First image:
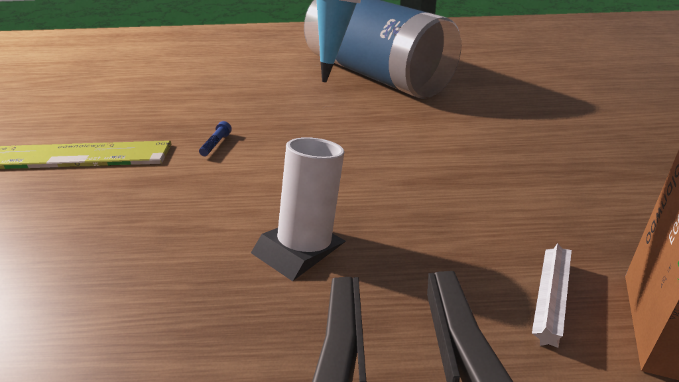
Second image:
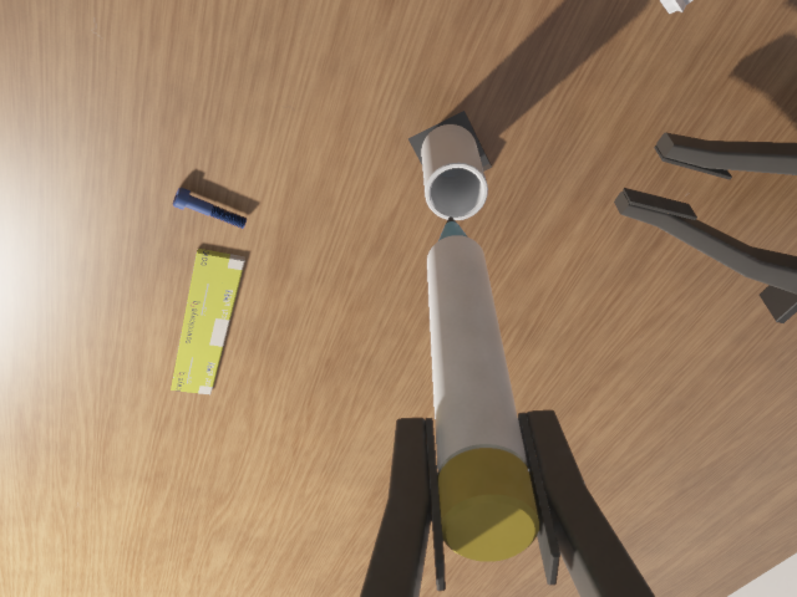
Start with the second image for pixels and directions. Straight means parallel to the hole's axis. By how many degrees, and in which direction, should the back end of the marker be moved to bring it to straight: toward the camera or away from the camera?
2°, away from the camera
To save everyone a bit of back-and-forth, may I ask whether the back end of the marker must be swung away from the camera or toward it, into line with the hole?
Away
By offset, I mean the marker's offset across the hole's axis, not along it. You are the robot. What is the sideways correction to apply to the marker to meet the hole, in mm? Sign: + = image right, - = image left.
+4 mm
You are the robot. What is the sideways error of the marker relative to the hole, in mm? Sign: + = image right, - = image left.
-4 mm
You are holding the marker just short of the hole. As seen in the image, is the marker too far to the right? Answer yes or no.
No
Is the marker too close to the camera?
Yes.
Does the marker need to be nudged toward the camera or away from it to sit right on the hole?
Away from it
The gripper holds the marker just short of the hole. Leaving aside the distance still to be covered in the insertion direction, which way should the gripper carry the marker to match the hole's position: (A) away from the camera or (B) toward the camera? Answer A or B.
A
